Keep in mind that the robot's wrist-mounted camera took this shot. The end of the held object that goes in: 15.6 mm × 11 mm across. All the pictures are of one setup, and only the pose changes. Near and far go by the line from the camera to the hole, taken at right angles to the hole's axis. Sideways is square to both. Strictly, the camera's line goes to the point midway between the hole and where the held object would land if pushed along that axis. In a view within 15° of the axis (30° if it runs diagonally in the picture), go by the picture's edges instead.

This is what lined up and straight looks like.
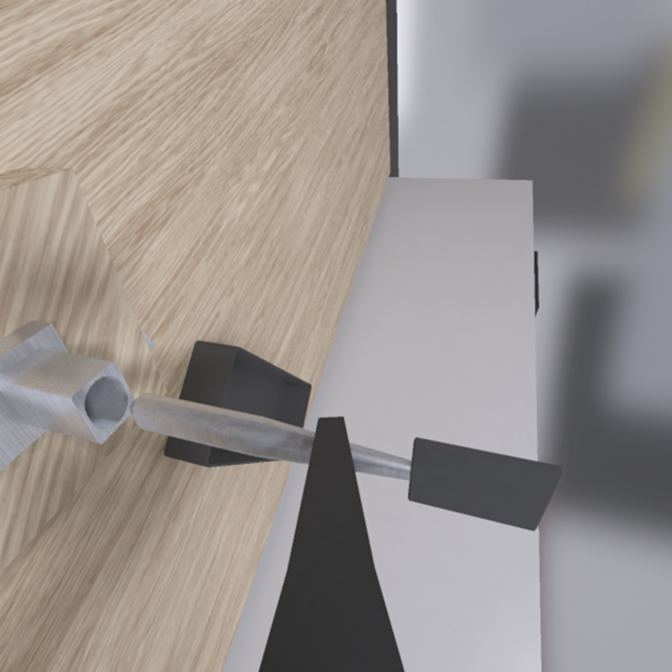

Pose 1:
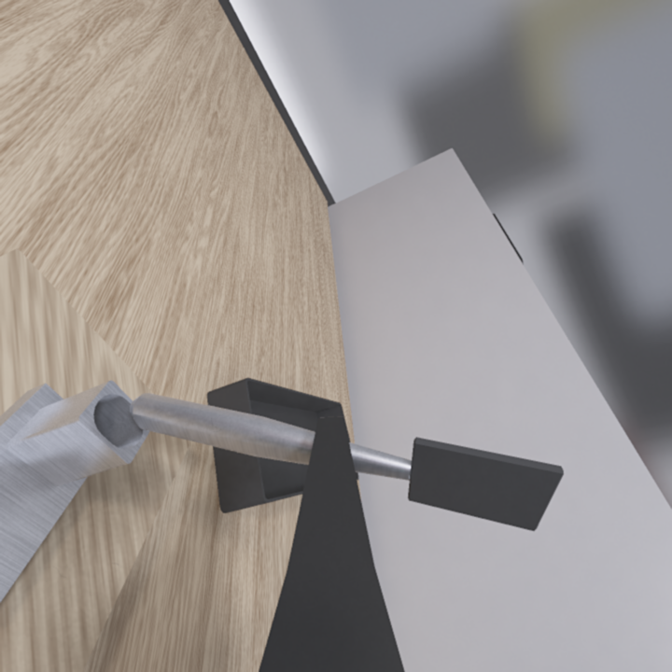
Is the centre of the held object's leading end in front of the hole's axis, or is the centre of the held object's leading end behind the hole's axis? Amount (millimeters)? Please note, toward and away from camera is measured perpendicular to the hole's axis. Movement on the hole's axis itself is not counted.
2 mm behind
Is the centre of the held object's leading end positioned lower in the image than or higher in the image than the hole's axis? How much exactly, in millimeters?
2 mm higher
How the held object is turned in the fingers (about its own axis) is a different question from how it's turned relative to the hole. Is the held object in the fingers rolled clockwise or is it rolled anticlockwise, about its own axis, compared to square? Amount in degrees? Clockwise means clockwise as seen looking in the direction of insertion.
0.0°
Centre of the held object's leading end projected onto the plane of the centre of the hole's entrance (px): (123, 414)

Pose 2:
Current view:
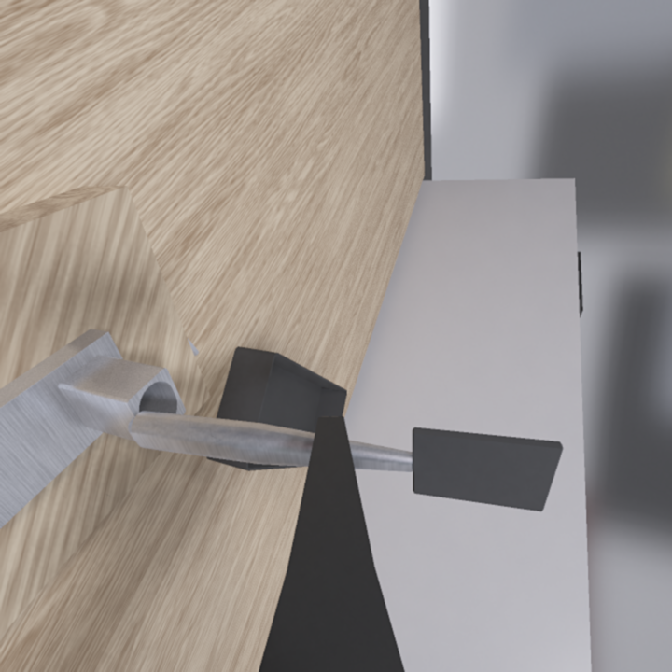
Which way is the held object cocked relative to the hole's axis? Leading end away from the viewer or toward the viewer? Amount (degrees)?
2.9° toward
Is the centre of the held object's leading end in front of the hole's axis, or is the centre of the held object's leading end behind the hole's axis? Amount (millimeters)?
9 mm in front
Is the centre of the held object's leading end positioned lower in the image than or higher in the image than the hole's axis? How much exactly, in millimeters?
10 mm lower
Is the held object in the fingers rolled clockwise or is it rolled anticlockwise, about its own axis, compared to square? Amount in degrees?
0.4° clockwise
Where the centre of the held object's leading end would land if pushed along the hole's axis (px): (133, 427)

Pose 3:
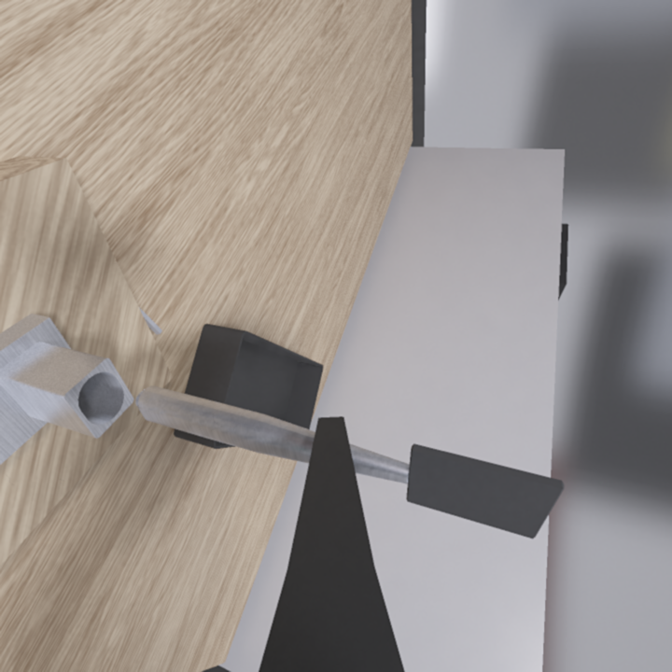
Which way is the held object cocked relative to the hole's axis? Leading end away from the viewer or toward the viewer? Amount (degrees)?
0.1° toward
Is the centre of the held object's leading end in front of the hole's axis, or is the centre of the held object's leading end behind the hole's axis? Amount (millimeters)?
2 mm behind
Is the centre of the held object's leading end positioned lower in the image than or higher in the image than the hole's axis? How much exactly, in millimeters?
3 mm higher
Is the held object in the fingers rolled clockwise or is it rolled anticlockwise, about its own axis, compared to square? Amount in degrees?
4.0° anticlockwise
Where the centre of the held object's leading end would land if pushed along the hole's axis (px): (109, 391)

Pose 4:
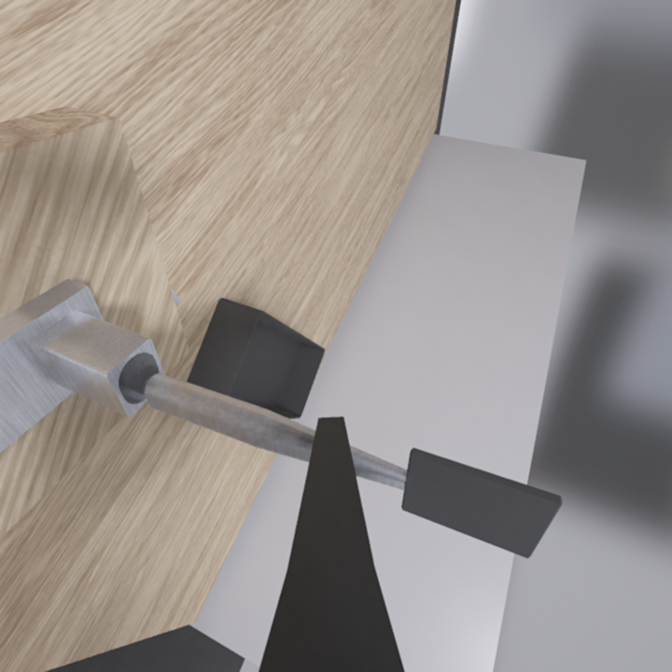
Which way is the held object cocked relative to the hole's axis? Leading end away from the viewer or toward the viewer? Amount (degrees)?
5.7° away
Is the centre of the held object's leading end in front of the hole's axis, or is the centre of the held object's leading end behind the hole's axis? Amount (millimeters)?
4 mm behind
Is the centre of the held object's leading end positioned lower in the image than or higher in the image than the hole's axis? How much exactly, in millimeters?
2 mm lower
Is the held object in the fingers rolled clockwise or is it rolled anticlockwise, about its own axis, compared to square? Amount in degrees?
0.5° clockwise
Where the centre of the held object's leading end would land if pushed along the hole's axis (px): (144, 385)

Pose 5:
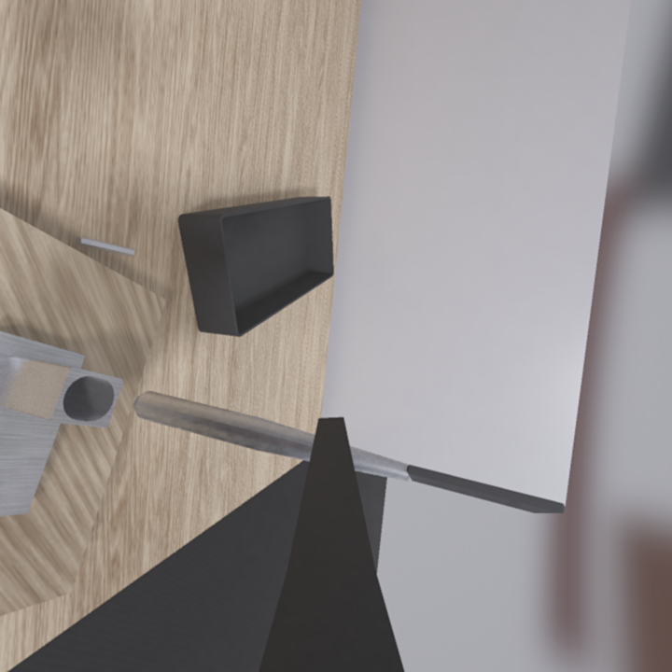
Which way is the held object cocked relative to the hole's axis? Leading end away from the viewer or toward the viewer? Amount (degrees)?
3.4° toward
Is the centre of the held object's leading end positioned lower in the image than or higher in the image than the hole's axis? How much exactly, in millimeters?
2 mm higher
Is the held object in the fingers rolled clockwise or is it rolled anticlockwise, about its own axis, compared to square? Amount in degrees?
31.0° anticlockwise
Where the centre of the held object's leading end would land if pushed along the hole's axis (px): (92, 393)

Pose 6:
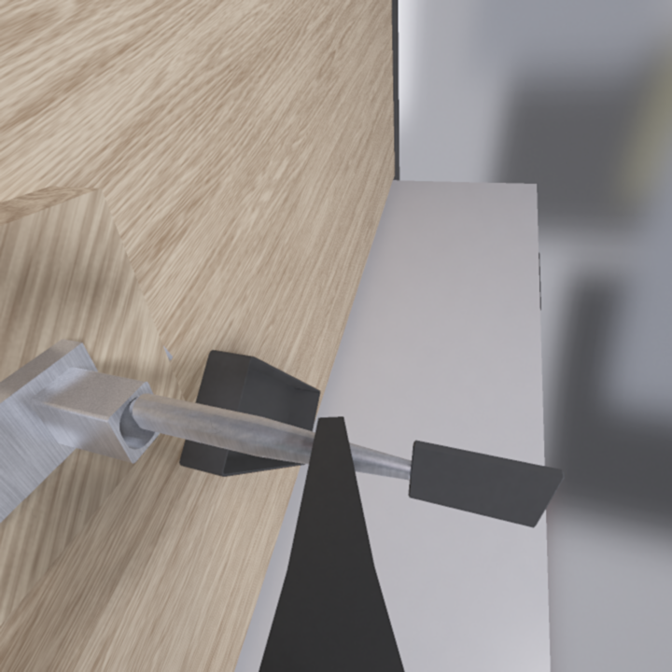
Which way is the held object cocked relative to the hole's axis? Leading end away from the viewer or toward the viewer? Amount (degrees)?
0.0°
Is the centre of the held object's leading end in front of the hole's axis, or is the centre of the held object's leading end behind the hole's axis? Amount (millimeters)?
7 mm in front
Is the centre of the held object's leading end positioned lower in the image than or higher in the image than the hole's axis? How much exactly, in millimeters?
5 mm higher
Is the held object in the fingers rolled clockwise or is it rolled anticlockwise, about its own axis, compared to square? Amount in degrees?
4.5° anticlockwise
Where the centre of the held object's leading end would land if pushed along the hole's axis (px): (132, 408)

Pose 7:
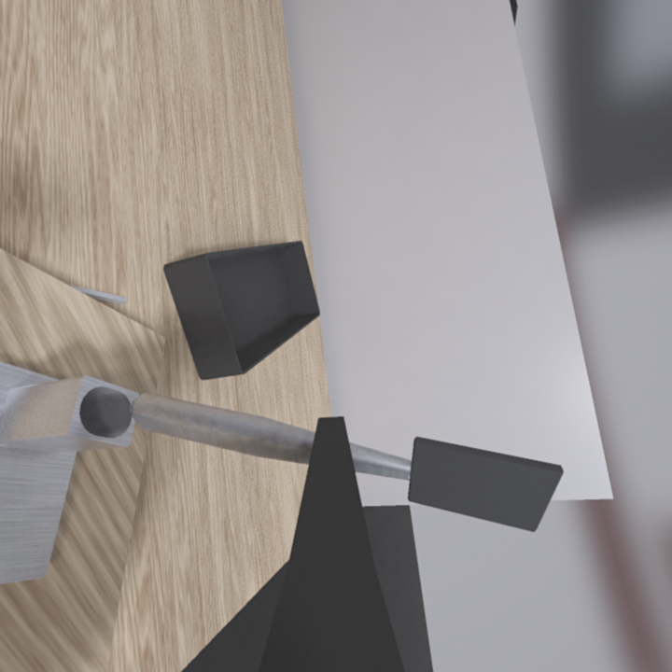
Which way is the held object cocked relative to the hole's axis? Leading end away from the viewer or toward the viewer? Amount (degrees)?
3.3° toward
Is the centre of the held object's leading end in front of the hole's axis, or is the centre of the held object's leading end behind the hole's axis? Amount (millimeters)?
6 mm behind
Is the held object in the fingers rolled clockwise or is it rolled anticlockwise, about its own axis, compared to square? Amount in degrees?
1.2° clockwise
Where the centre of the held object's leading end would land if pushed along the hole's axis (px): (121, 411)
